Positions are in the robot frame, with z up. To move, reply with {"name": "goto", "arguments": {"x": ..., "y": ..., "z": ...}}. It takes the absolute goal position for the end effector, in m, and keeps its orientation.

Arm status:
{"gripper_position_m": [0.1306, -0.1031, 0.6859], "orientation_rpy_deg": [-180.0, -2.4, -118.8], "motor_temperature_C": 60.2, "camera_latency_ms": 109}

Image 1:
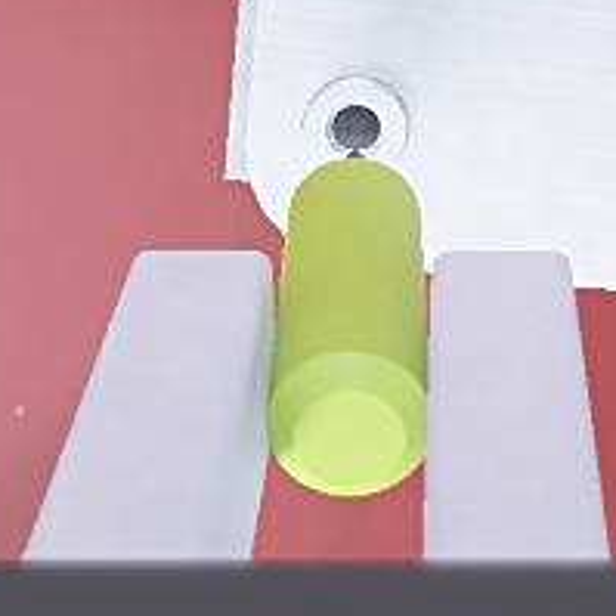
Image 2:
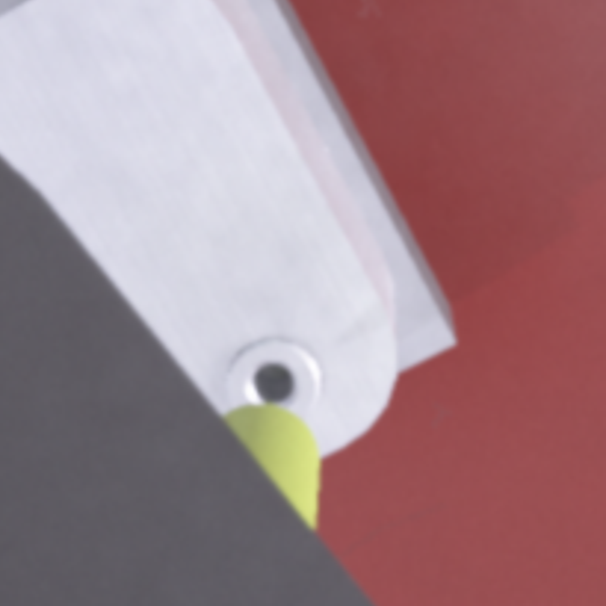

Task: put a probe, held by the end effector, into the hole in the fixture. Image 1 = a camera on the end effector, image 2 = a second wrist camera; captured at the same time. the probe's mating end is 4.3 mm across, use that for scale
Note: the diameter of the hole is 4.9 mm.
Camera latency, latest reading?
109 ms
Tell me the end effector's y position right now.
-0.1031 m
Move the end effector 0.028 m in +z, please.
{"name": "goto", "arguments": {"x": 0.1306, "y": -0.1031, "z": 0.7139}}
